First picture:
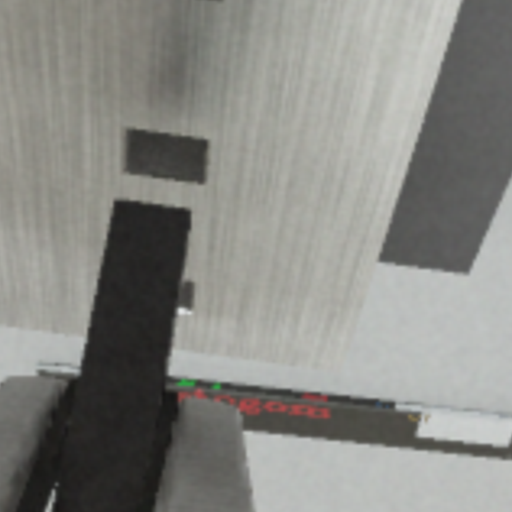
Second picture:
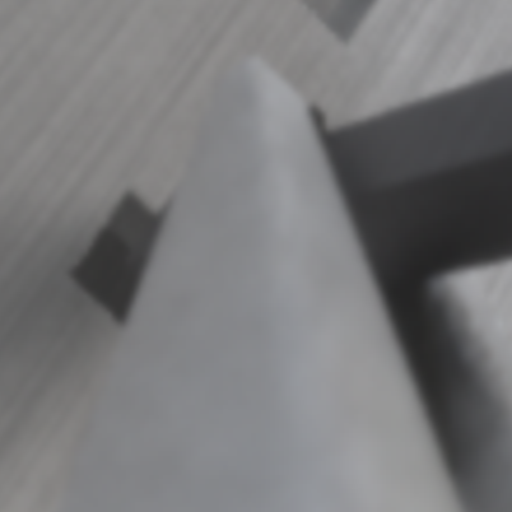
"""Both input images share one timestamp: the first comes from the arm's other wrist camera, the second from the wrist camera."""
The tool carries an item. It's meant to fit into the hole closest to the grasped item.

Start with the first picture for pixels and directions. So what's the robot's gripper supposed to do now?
It's lined up and straight, so guide it straight in.
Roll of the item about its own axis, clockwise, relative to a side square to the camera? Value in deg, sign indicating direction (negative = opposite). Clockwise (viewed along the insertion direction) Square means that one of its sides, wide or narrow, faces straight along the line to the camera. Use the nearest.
-4
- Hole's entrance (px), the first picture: (165, 156)
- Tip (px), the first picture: (153, 221)
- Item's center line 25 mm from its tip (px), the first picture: (106, 473)
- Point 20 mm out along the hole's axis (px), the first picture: (130, 341)
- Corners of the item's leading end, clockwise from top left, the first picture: (114, 196), (192, 207), (189, 244), (114, 234)
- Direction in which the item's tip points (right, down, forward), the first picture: [0.10, -0.81, 0.57]
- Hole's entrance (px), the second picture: (139, 266)
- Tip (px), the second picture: (185, 256)
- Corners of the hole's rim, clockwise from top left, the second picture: (132, 188), (205, 259), (147, 347), (71, 274)
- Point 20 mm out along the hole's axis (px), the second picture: (277, 227)
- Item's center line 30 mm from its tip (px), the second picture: (422, 188)
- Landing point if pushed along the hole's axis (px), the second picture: (137, 269)
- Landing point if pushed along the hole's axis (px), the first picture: (165, 155)
